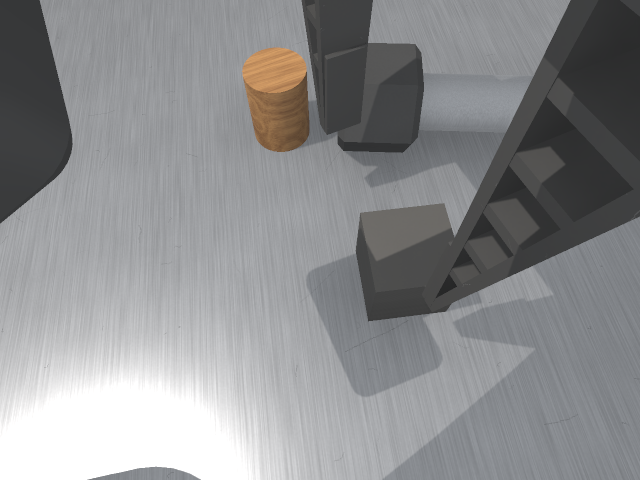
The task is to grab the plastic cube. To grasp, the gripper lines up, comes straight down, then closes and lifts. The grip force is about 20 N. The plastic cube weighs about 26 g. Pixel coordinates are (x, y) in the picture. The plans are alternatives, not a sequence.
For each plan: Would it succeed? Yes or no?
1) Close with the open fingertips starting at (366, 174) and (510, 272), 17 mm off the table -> No
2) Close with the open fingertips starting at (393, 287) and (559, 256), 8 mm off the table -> No
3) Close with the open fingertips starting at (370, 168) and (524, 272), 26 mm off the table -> No
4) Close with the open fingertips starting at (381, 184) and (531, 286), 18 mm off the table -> No
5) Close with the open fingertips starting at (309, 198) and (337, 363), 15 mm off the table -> No
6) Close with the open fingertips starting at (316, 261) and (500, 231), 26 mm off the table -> Yes
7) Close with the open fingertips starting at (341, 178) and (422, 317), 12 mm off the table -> Yes
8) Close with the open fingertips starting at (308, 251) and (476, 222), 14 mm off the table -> Yes
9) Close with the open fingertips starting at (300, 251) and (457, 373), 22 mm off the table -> No
